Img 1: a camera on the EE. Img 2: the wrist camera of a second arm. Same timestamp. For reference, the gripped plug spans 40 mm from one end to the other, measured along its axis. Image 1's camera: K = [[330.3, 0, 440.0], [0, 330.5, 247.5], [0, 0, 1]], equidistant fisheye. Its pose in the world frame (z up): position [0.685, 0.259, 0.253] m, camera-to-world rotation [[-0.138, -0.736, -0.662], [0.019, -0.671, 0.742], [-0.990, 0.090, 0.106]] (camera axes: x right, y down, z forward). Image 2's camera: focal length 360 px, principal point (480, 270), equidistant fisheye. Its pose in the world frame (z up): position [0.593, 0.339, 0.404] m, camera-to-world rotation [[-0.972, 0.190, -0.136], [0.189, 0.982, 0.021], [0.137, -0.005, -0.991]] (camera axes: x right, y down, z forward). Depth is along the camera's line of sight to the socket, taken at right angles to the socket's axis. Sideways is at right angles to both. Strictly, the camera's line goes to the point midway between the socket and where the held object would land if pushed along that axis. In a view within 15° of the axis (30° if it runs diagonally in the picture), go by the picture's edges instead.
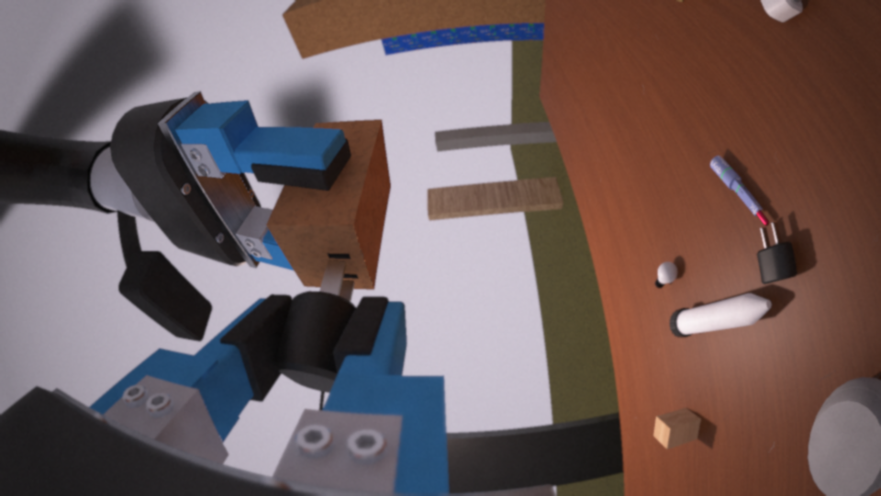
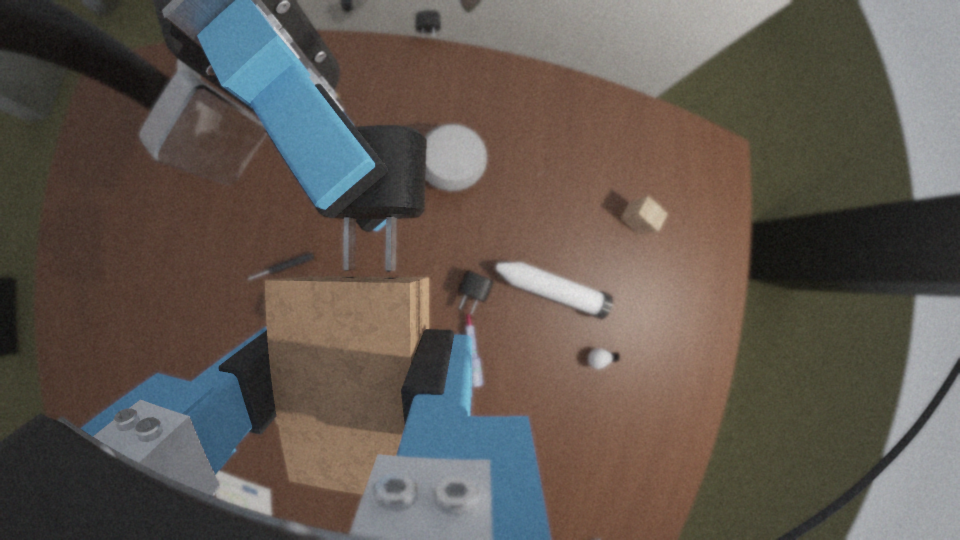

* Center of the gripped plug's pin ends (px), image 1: (342, 271)
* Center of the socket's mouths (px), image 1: (343, 266)
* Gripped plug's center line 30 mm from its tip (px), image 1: (323, 353)
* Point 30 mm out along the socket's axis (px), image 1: (327, 347)
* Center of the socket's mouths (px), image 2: (370, 277)
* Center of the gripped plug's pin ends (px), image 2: (370, 270)
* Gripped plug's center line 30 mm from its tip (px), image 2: (372, 167)
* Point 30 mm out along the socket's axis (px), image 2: (372, 175)
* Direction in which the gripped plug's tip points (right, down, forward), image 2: [-0.02, 1.00, 0.07]
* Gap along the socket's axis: 2.0 mm
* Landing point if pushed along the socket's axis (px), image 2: (370, 277)
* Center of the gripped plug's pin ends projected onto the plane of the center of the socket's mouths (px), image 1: (343, 266)

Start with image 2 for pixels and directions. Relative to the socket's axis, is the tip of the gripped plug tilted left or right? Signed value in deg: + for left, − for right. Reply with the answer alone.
0

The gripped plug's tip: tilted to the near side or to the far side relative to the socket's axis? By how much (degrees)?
Far side, 2°

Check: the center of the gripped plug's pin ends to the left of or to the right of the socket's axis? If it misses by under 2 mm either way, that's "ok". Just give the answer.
ok

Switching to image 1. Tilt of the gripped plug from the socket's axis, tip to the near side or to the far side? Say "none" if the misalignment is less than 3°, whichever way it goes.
none
